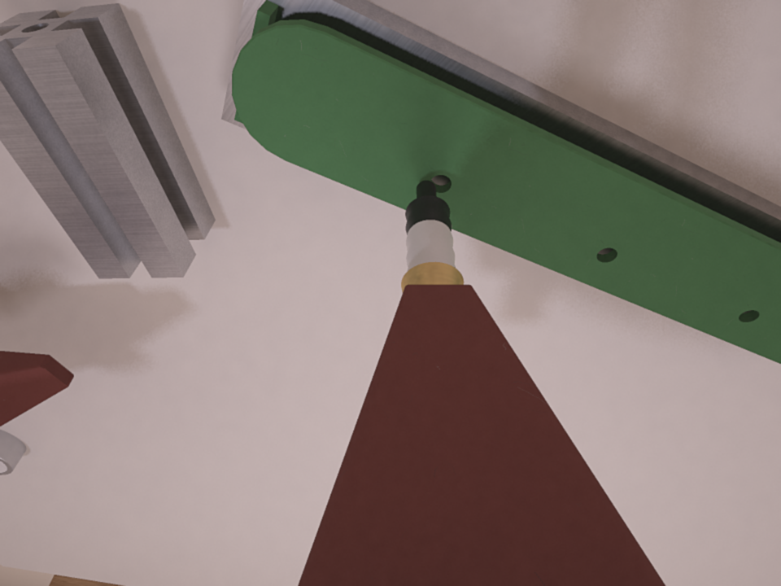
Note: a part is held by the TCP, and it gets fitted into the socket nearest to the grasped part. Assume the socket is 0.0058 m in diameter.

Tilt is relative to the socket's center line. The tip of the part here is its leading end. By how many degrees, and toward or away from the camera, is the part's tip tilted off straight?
2 degrees, toward the camera.

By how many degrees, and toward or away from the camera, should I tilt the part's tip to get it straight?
2 degrees, away from the camera.

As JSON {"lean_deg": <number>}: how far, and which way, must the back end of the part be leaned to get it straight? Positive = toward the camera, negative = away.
{"lean_deg": 2}

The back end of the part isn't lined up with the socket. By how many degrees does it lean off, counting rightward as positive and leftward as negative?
+6°

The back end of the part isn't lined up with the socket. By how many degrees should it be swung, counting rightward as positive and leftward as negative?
-6°

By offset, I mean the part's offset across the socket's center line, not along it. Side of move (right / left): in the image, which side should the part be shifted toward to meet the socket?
Right
